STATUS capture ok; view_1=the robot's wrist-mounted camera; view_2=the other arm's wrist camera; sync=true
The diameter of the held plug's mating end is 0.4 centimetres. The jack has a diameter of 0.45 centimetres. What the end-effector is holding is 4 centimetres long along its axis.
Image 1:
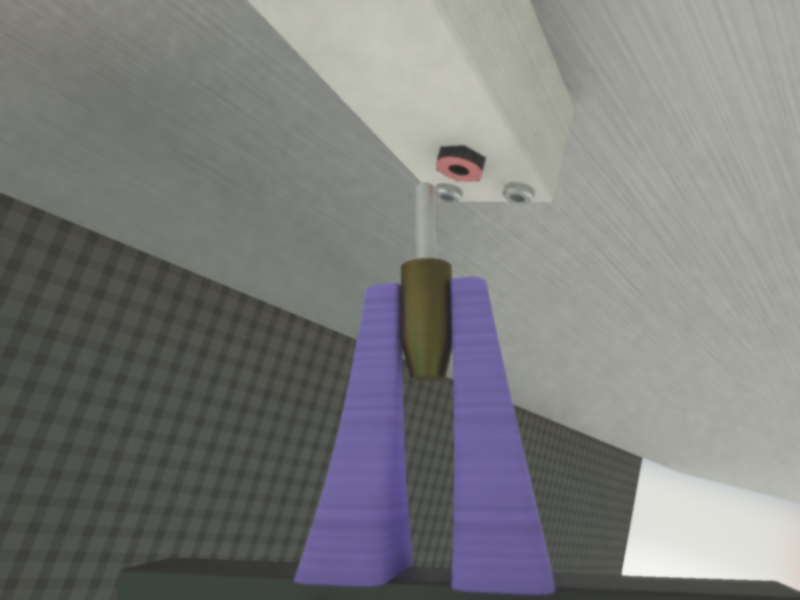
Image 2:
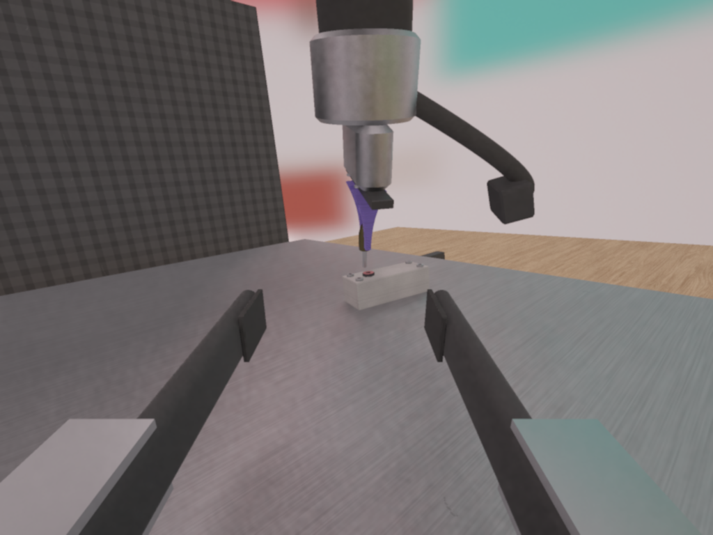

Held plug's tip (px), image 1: (424, 185)
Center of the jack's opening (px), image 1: (458, 169)
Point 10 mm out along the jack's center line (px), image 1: (446, 215)
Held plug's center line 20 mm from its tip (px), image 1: (426, 277)
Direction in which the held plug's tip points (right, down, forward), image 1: [0.00, -0.95, 0.30]
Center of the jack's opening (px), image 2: (368, 272)
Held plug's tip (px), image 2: (364, 267)
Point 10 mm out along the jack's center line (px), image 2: (367, 261)
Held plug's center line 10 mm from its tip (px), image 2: (364, 257)
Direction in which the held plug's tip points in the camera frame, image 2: [0.02, 0.86, 0.50]
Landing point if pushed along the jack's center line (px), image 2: (365, 270)
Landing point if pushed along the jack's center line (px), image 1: (429, 169)
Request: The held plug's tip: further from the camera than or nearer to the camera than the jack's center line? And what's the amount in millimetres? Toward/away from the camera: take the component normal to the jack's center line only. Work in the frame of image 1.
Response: 3.5 mm further
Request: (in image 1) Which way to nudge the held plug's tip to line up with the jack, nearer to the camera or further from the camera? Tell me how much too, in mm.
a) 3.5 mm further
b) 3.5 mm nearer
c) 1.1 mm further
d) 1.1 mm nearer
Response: b
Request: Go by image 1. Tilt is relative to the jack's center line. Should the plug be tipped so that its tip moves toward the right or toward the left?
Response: Its tip should move toward the right.
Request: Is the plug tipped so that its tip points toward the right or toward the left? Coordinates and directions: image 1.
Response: Its tip points toward the left.
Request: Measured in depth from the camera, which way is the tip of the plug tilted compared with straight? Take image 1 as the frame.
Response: Away from the camera
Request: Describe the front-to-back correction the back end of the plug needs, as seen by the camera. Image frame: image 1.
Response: Leaning away from the camera
